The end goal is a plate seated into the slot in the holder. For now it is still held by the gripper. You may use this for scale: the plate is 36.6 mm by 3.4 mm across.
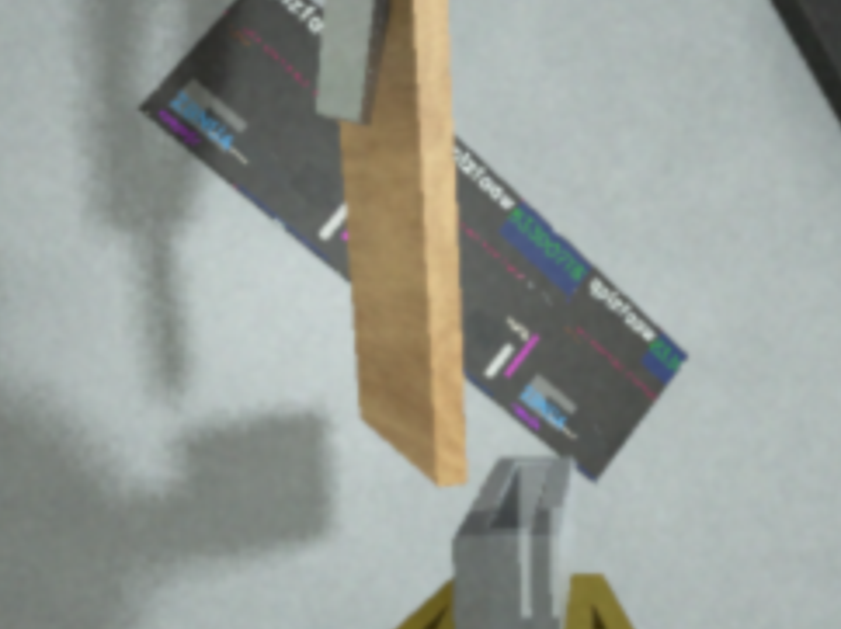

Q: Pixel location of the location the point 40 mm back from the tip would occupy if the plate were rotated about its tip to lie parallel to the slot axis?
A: (394,117)

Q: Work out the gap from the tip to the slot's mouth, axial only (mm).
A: 7.5 mm

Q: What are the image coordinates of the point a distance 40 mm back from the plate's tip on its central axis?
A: (388,115)

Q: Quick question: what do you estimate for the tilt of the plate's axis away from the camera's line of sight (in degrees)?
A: 75 deg

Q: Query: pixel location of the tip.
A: (407,448)

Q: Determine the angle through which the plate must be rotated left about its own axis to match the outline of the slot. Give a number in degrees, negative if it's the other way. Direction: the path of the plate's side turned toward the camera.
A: 27

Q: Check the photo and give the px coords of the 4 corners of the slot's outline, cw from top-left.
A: (518,460), (550,460), (529,527), (488,527)

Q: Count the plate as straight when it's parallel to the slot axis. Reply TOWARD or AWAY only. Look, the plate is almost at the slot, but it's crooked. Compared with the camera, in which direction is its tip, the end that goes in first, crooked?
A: AWAY

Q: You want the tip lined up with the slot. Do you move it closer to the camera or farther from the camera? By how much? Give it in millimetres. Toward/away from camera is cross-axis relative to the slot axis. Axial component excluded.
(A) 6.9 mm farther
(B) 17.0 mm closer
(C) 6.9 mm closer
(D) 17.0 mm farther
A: A

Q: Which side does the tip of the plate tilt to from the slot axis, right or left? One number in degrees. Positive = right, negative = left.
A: 1

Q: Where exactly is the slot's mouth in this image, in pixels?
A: (523,489)

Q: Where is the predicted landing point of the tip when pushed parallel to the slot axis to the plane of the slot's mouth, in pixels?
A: (409,506)

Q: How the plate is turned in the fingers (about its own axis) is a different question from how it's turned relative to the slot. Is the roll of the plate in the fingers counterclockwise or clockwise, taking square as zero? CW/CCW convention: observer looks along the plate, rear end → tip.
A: counterclockwise

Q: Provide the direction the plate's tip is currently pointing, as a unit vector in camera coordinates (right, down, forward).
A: [0.00, 0.97, 0.25]
